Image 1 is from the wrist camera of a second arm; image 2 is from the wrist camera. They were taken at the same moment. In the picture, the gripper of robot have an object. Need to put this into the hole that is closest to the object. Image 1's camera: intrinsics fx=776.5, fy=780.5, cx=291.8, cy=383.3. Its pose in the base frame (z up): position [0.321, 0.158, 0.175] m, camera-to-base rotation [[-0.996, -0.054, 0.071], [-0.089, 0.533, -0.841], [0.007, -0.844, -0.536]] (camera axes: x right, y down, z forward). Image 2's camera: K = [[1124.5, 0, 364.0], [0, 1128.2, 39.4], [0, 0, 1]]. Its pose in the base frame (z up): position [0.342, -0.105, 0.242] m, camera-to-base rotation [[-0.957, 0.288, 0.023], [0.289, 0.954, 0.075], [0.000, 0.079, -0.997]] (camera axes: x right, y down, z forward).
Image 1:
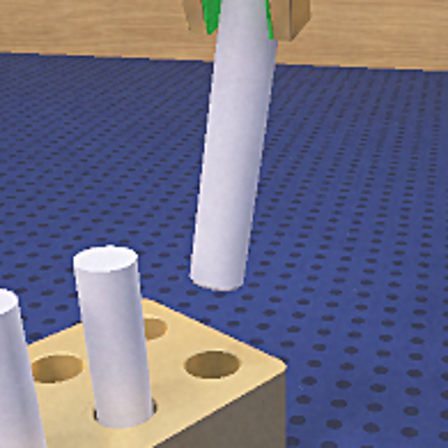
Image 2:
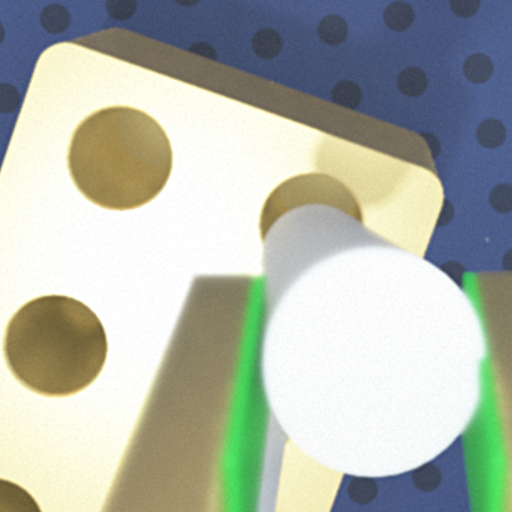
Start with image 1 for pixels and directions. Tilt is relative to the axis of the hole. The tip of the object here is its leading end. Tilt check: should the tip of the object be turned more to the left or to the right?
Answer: right
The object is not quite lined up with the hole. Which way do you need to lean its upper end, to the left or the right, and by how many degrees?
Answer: To the left, 10°
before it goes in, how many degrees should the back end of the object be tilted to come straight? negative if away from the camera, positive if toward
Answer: +7°
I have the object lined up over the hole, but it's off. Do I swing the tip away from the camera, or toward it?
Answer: Away from the camera.
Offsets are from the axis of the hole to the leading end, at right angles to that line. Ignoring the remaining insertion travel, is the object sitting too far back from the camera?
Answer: Yes.
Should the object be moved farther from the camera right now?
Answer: No
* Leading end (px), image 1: (216, 282)
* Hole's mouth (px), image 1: (212, 363)
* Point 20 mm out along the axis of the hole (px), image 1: (209, 309)
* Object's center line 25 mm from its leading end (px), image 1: (226, 203)
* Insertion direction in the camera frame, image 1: [-0.01, 0.84, 0.54]
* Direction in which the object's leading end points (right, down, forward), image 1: [-0.16, 0.90, 0.41]
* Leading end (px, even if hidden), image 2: (314, 259)
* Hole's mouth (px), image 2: (311, 226)
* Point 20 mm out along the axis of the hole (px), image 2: (305, 255)
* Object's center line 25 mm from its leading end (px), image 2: (324, 275)
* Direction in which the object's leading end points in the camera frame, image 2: [-0.10, 0.10, 0.99]
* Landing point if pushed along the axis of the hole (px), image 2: (321, 215)
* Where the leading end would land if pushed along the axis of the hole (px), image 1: (220, 361)
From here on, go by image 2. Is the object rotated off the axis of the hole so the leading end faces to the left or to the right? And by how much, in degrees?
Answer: 6° left
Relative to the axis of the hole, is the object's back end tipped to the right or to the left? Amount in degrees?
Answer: 6° right
